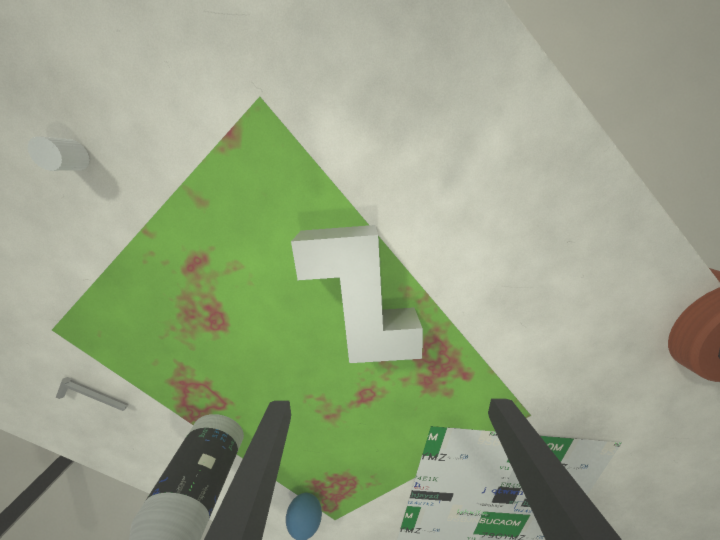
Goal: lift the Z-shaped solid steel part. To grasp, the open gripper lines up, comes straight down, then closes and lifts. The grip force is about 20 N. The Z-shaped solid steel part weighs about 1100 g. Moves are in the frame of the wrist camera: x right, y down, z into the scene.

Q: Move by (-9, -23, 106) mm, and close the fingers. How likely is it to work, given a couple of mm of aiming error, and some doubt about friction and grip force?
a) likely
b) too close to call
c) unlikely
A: a
